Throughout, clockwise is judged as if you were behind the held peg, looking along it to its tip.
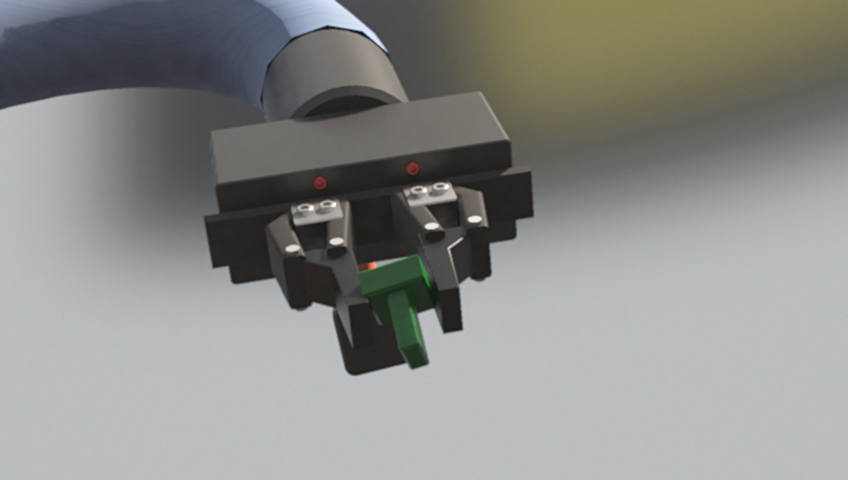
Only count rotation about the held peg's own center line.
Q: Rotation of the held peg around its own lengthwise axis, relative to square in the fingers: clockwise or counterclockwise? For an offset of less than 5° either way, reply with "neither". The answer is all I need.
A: Clockwise
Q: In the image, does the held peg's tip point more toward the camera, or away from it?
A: Toward
